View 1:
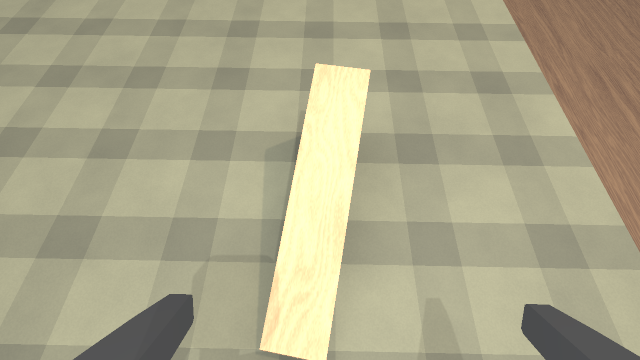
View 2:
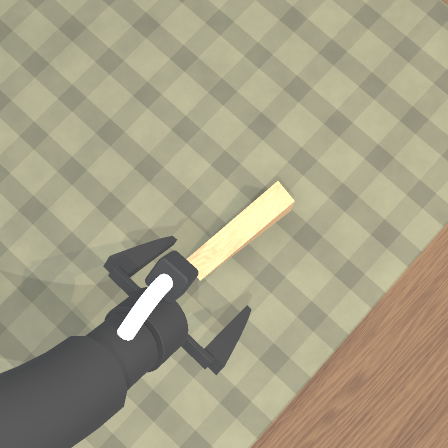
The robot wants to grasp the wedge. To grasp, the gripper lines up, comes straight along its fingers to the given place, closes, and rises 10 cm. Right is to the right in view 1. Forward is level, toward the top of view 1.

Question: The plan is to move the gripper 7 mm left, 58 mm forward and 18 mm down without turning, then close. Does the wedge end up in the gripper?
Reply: No.

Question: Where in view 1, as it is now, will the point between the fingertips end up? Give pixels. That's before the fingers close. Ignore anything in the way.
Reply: (326, 177)

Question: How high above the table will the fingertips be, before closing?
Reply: 32 mm

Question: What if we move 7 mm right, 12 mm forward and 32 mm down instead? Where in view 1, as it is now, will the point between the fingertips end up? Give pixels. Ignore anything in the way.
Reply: (364, 297)

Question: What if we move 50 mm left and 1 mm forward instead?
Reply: (175, 309)

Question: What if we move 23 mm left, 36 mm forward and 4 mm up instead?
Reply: (279, 192)

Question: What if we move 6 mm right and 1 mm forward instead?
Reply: (376, 307)
